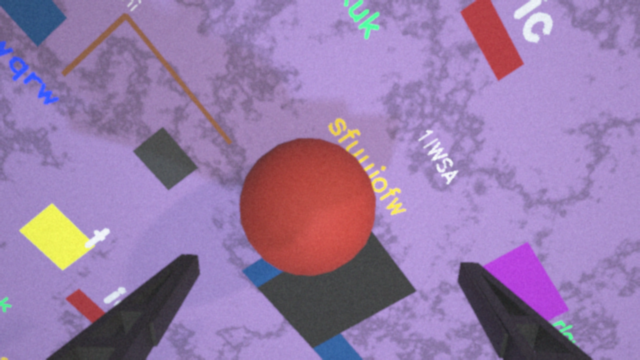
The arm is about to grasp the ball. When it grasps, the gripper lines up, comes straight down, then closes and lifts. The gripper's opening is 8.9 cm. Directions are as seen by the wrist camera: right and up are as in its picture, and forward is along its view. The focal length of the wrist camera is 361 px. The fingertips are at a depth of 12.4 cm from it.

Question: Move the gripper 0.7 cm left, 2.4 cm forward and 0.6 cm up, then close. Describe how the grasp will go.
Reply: It slips out of the fingers as they lift.
